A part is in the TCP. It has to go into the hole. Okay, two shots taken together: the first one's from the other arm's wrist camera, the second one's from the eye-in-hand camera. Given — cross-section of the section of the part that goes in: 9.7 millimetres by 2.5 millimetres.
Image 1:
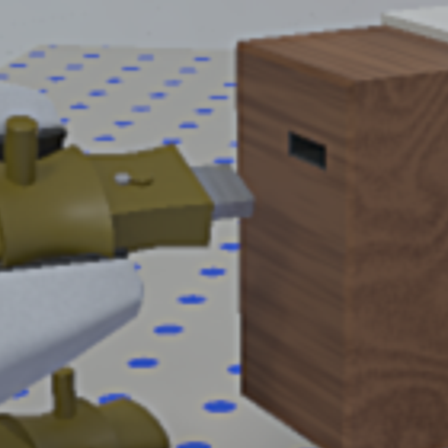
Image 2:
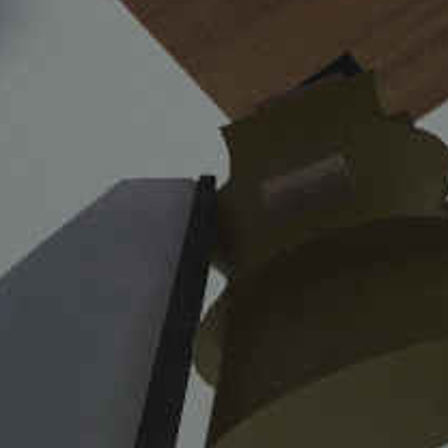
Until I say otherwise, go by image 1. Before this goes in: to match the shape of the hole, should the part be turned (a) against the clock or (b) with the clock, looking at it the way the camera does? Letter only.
a

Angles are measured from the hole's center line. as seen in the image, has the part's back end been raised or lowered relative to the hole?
it's been raised.

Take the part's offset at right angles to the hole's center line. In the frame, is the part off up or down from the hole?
down

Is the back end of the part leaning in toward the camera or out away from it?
away

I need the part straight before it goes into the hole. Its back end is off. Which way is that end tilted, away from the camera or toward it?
Away from the camera.

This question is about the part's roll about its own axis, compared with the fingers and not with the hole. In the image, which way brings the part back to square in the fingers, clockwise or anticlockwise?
clockwise

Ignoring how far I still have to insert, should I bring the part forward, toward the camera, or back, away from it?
I should bring it forward.
